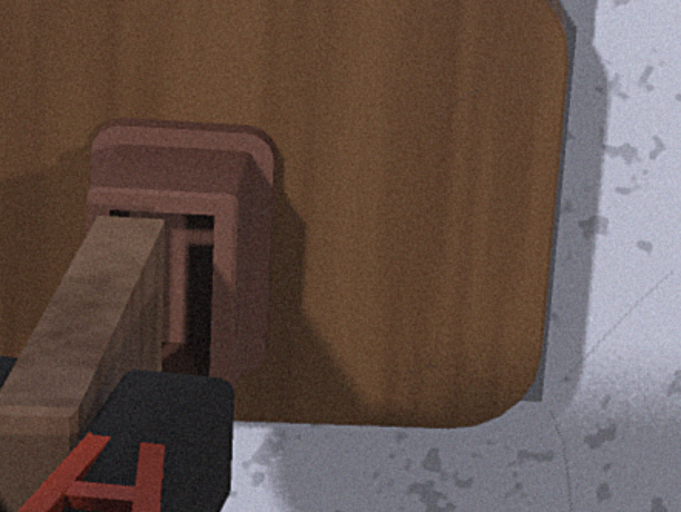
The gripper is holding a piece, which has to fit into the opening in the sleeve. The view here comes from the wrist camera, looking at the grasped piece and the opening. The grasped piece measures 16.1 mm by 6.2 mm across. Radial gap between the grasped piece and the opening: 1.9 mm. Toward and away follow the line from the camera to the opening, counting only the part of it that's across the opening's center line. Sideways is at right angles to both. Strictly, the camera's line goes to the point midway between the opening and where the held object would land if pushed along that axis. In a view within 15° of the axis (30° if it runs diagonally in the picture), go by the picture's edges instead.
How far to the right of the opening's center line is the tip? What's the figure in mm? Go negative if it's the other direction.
-3.0
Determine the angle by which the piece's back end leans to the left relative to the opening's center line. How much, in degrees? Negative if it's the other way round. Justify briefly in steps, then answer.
Tip at (131, 292)
30 mm back along its center line: (58, 449)
If it were straight, that would be at (59, 453)
The difference has a component of 2.5 px to the left
At about 12.78 px/mm, that's 2.5 / 12.78 = 0.2 mm
Its back end leans asin(0.2 / 30) = 0° that way
Answer: 0
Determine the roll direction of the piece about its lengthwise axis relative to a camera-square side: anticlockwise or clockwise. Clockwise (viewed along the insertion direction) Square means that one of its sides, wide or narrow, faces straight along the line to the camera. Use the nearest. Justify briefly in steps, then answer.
Across its tip, its midline runs from (103, 290) to (158, 293)
Square to the camera, that would run from (105, 282) to (156, 301)
So it's rolled about 21° anticlockwise
Answer: anticlockwise
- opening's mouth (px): (160, 304)
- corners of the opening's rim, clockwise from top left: (109, 209), (214, 215), (209, 394), (106, 390)
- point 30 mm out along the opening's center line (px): (95, 462)
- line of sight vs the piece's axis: 27 degrees
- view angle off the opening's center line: 28 degrees
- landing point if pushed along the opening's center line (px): (138, 275)
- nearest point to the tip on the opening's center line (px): (153, 321)
